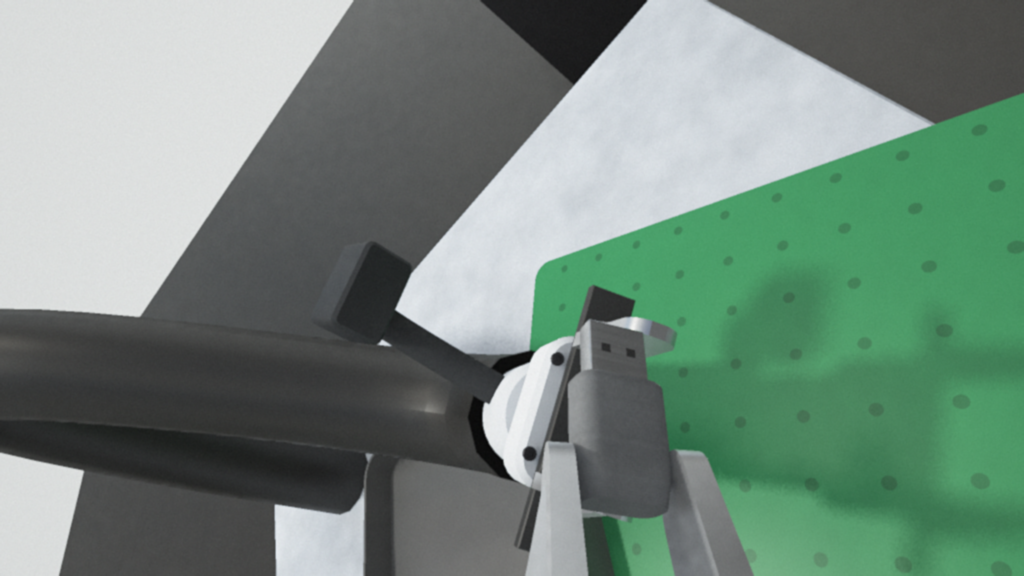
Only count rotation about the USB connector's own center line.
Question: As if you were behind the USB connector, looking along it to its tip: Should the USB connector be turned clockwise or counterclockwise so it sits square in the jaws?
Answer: counterclockwise
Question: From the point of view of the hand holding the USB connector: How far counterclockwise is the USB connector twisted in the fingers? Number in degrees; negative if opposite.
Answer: -17
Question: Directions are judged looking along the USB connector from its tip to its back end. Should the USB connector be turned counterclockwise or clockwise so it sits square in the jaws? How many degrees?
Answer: clockwise, 17 deg
